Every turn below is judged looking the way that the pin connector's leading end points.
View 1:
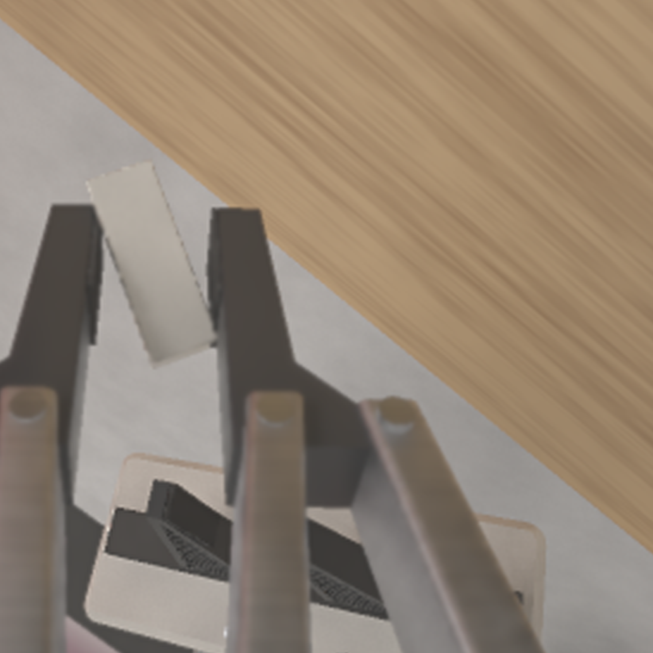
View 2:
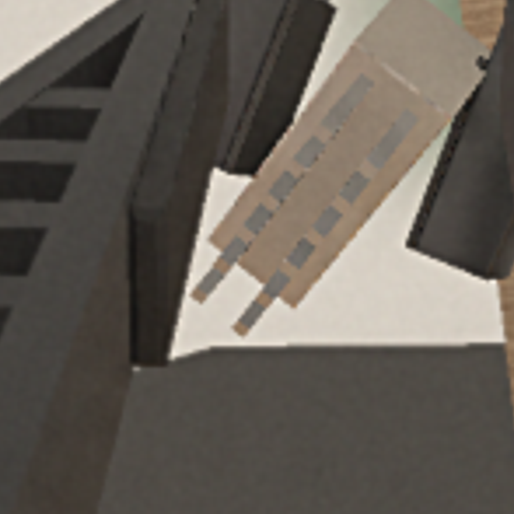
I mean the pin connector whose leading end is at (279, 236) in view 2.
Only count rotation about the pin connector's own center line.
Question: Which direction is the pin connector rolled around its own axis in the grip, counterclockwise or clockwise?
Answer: counterclockwise
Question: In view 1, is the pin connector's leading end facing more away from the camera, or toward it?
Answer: away
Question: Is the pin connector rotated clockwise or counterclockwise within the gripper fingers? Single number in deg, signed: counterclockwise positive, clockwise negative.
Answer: +21
